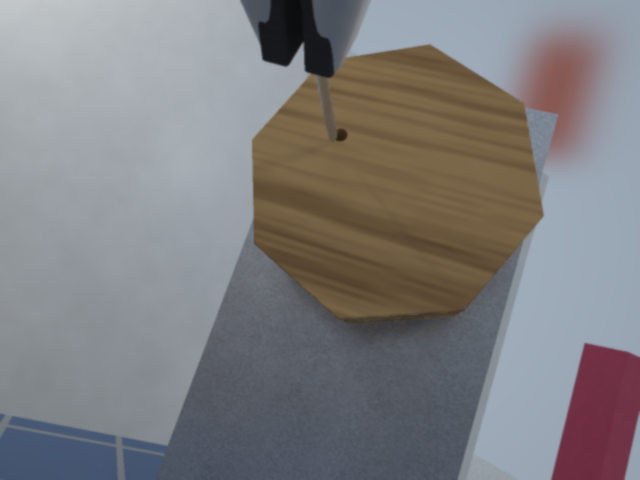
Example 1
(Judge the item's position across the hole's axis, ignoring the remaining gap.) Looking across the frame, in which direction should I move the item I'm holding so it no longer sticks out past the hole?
To the right.

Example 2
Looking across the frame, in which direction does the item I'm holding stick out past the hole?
To the left.

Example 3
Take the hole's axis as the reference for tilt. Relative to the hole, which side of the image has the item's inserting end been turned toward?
Left

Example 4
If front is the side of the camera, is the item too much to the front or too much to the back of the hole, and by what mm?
Too much to the front, 2.4 mm.

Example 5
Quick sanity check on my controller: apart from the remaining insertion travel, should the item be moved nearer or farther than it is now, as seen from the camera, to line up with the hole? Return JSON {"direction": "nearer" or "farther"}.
{"direction": "farther"}
